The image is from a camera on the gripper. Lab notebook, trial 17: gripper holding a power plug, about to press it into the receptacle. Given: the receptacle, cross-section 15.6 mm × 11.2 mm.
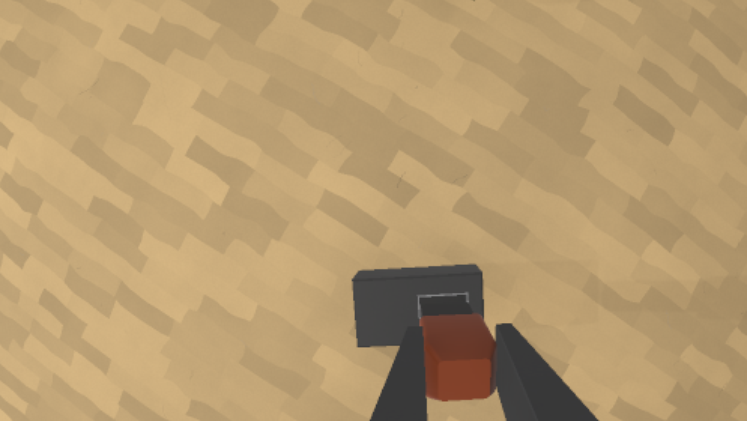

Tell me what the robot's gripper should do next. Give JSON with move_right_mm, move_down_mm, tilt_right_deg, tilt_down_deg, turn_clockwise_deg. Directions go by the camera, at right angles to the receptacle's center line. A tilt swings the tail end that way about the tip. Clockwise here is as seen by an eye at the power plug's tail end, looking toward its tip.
{"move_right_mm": 0.3, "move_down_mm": 0.0, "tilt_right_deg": -3, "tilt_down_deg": -6, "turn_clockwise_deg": -2}
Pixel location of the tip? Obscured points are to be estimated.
(444,319)
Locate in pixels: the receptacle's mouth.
(443,312)
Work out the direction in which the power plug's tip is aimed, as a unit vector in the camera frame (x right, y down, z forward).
[-0.05, -0.23, 0.97]
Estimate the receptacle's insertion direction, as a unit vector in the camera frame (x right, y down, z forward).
[0.00, -0.13, 0.99]
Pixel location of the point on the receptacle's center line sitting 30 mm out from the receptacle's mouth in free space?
(449,335)
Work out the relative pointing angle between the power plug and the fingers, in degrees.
3.2°
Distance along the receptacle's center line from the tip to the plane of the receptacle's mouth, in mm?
Unclear when looking along the axis: probably 0 to 15 mm. A look from the side would help.
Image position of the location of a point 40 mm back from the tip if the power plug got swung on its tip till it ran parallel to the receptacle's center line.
(453,356)
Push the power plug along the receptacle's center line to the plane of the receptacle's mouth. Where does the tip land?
(442,312)
